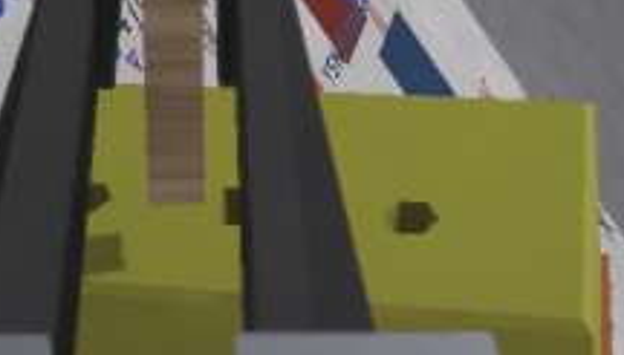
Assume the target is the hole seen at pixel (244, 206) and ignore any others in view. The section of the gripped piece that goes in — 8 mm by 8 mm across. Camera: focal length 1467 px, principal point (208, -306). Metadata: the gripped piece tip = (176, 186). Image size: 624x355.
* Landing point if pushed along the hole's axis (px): (184, 241)
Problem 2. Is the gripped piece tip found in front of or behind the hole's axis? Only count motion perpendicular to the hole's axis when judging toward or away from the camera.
In front
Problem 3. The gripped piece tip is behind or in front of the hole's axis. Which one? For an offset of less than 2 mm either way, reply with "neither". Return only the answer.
In front
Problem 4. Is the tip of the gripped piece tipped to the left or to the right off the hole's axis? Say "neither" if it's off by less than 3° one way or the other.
Left
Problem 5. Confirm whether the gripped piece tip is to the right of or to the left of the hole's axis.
Left
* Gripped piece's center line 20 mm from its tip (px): (174, 75)
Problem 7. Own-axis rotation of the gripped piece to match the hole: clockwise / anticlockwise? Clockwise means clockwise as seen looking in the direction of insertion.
Clockwise
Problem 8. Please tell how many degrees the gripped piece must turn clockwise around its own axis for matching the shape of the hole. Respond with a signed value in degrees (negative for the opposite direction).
+14
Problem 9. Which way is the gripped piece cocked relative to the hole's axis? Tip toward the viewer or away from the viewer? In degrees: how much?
Away, 8°
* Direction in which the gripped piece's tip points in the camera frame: [0.00, 0.91, 0.42]
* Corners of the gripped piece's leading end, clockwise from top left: (149, 167), (204, 166), (204, 207), (148, 207)
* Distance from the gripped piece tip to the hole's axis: 11.1 mm
